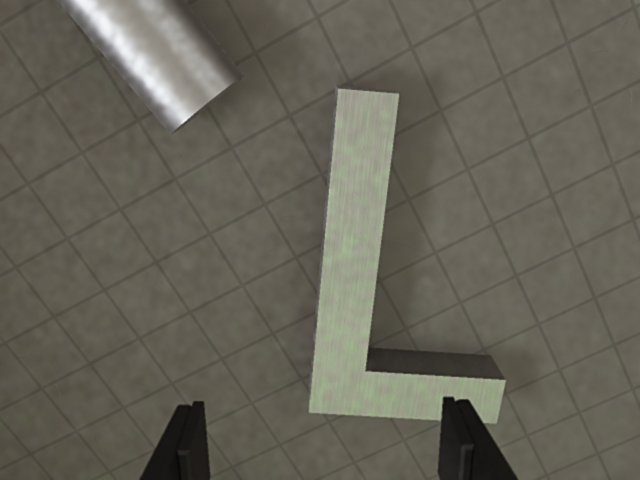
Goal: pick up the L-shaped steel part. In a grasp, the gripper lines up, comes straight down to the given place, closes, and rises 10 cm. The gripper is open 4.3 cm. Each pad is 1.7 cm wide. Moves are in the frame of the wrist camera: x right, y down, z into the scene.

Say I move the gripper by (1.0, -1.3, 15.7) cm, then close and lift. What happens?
It's held firmly, and lifts cleanly.
